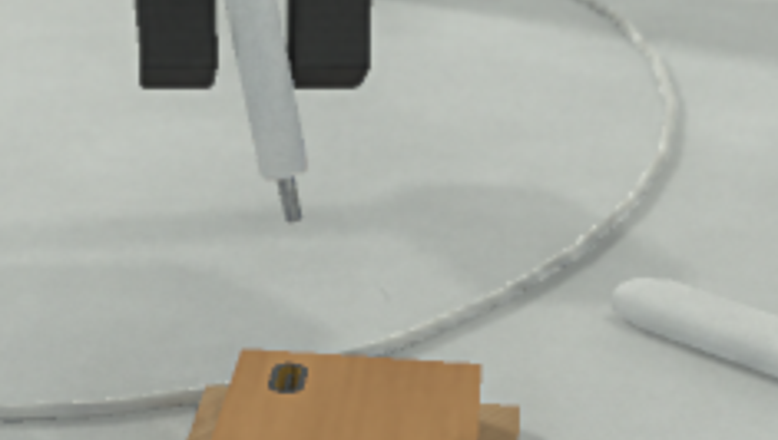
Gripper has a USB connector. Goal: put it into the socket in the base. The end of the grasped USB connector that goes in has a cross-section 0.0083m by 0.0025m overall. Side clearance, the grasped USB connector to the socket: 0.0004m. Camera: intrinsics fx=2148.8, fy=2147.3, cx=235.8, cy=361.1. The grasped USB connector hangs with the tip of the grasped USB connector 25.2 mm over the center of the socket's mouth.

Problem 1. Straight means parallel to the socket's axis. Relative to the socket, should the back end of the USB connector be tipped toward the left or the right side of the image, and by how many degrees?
Toward the right side, 12 degrees
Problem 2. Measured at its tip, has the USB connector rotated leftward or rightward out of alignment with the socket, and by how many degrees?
Rightward, 12°
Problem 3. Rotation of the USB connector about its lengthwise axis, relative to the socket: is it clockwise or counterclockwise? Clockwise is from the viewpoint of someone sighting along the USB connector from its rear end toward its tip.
Counterclockwise
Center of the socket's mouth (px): [288, 378]
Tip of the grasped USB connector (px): [292, 213]
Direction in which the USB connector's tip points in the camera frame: [0.19, 0.91, 0.37]
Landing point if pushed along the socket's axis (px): [288, 377]
